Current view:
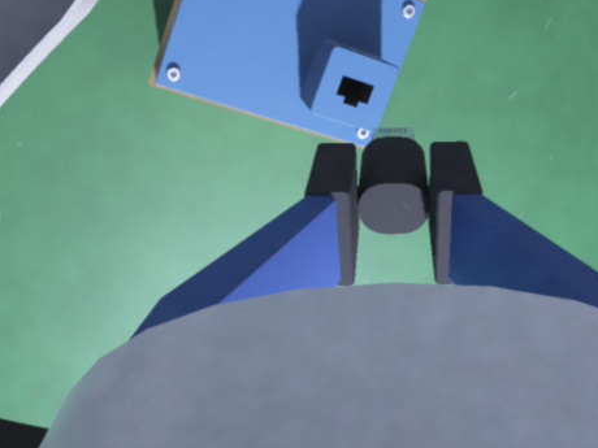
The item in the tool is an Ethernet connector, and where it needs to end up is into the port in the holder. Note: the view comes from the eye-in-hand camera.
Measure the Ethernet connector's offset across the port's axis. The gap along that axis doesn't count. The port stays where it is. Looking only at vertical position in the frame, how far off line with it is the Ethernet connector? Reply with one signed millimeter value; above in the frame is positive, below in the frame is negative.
-6.6 mm

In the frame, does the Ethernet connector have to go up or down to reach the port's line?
It has to go up in the frame.

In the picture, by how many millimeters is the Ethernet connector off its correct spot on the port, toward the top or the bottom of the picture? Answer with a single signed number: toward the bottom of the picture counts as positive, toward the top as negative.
+6.6 mm

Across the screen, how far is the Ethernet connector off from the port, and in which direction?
1.4 mm to the right

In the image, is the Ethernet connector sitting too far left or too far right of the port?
Right

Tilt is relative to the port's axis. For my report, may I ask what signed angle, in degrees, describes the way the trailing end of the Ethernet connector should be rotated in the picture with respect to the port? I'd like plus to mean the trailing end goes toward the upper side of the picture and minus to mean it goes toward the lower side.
+6°

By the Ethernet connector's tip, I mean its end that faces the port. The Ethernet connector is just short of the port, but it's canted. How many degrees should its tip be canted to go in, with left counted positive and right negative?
+18°

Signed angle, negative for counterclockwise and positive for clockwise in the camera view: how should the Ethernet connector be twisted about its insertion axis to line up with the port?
23°

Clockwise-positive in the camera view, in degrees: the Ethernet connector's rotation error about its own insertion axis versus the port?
-23°
